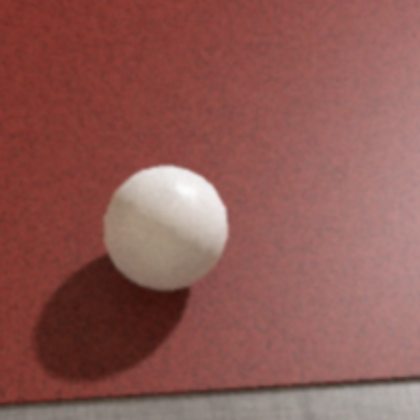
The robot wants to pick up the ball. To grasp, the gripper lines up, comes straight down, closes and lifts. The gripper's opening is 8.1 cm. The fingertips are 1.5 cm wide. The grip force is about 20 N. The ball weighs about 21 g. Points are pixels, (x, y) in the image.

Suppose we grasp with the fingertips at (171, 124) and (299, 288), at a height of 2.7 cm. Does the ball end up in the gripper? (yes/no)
no
